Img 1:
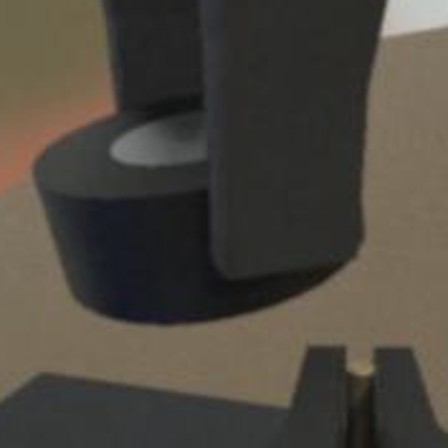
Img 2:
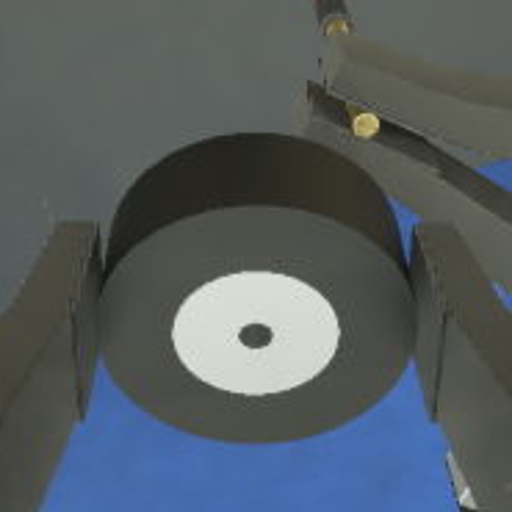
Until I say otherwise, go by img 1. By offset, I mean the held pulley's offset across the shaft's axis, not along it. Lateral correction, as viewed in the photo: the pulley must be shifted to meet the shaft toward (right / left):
Right
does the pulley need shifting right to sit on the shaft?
yes
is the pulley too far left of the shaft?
yes
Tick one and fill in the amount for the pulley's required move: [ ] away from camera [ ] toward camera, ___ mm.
Toward camera, 10 mm
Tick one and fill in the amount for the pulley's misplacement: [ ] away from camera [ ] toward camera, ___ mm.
Away from camera, 10 mm
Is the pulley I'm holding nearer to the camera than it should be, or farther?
It's farther than it should be.
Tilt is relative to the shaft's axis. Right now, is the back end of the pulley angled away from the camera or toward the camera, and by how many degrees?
Toward the camera, 3 degrees
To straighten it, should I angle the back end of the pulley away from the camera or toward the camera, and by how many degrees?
Away from the camera, 3 degrees
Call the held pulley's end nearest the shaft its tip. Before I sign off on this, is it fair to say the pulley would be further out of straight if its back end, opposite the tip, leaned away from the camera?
No
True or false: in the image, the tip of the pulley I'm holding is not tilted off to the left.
True
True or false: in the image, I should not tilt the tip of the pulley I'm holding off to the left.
False
